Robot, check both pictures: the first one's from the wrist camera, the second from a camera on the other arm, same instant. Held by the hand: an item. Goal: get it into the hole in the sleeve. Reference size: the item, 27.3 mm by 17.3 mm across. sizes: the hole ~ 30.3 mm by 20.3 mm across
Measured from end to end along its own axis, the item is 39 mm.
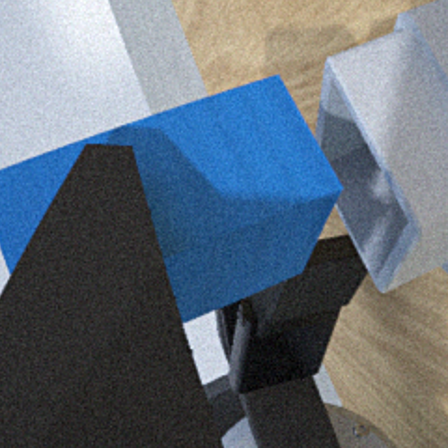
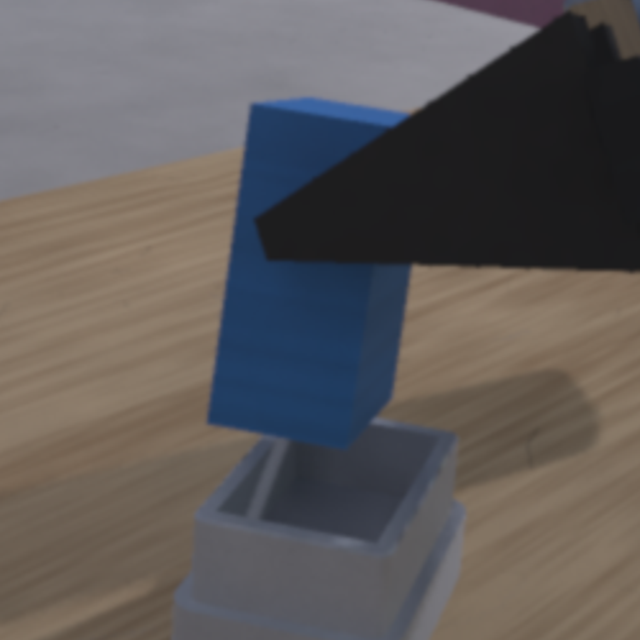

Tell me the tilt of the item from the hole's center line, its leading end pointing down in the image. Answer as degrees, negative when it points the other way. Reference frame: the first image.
2
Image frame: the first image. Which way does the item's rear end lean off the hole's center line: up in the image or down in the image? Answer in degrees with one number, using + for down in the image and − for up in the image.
-2
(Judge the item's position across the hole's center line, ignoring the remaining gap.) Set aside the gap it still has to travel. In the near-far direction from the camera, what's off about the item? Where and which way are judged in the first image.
It's too far from the camera.
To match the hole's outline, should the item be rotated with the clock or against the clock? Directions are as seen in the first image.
with
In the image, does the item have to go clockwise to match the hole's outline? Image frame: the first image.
Yes.
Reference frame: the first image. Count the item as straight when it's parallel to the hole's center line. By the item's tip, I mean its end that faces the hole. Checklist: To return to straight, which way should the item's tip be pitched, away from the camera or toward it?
The tip should be pitched 11° toward the camera.
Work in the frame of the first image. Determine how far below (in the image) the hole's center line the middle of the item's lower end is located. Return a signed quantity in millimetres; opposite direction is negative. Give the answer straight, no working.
-4.6
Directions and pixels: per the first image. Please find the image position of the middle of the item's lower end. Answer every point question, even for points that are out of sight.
(290, 181)
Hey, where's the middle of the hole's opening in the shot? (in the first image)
(355, 189)
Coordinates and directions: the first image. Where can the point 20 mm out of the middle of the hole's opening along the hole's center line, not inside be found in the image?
(221, 249)
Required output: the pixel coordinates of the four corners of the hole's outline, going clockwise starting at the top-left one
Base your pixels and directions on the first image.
(331, 77), (408, 221), (375, 279), (317, 166)
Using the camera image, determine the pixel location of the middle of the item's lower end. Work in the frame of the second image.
(305, 410)
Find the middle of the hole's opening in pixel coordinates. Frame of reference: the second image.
(335, 471)
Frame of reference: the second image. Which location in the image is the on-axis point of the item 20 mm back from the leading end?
(327, 258)
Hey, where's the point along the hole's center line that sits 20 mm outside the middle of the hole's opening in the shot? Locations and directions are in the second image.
(346, 328)
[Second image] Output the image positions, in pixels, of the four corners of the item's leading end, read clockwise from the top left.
(206, 424), (269, 376), (392, 398), (346, 450)
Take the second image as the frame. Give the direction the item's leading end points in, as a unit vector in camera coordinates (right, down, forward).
[-0.15, 0.98, 0.10]
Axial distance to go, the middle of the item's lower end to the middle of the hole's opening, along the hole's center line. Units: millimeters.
7.7 mm
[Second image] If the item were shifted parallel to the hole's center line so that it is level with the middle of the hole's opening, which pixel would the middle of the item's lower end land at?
(301, 464)
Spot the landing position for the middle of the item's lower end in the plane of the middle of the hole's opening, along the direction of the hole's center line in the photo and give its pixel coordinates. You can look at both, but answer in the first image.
(340, 159)
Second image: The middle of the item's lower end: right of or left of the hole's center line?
left
